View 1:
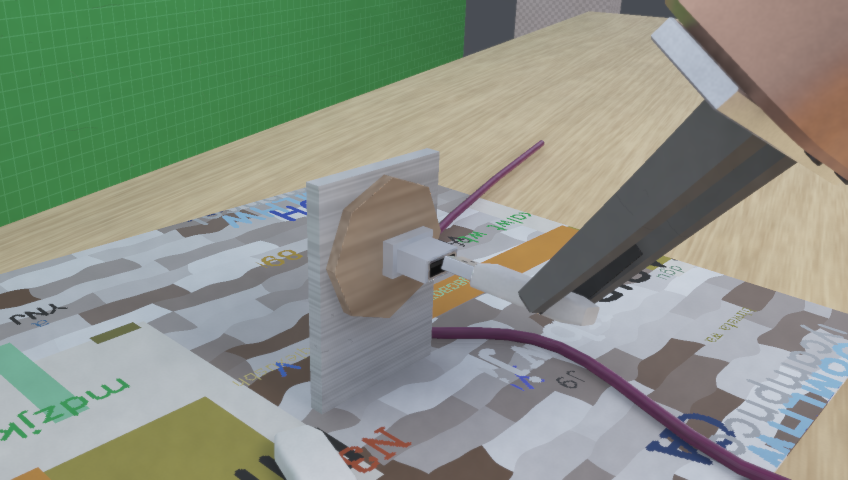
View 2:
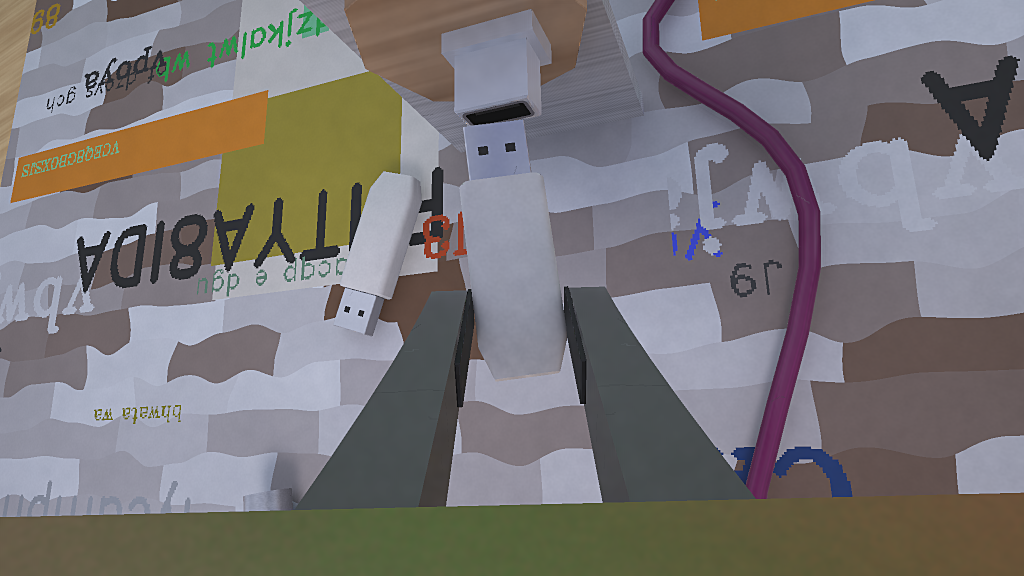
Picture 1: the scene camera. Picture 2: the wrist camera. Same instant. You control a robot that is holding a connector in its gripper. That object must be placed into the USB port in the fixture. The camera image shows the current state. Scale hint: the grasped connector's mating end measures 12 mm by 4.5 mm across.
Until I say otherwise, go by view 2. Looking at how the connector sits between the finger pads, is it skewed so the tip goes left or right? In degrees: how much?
Left, 6 degrees
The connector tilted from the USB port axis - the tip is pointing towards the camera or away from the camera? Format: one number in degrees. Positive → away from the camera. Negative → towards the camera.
-1
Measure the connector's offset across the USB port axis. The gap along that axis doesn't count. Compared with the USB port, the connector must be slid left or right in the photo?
Right
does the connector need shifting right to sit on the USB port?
yes
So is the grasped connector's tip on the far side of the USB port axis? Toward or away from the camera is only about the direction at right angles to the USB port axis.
No
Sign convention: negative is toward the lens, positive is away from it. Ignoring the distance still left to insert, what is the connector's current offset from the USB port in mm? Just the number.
-2.2
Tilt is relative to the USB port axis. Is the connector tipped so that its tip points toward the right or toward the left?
Its tip points toward the left.
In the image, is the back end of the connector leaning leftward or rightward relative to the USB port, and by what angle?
Rightward, 6°
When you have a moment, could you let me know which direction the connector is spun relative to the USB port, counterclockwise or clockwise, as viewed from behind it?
Clockwise
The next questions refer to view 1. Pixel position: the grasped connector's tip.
(451, 262)
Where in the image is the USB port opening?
(442, 265)
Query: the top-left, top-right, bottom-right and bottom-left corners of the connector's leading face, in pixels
(444, 255), (462, 256), (459, 269), (440, 268)
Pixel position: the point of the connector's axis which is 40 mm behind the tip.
(562, 305)
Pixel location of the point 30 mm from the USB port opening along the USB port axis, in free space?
(516, 294)
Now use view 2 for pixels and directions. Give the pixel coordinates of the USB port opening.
(498, 114)
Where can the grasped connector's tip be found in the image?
(493, 127)
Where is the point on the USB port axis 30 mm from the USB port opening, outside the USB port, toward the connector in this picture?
(500, 256)
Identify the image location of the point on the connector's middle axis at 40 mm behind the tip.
(520, 325)
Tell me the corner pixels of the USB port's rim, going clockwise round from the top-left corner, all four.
(464, 115), (523, 102), (531, 114), (475, 126)
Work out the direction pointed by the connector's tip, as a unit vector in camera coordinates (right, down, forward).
[-0.13, -0.97, 0.23]
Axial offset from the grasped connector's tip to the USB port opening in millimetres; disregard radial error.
4.1 mm
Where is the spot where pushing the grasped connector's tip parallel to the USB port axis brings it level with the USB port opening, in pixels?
(493, 109)
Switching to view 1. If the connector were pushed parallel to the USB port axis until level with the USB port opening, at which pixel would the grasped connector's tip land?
(442, 258)
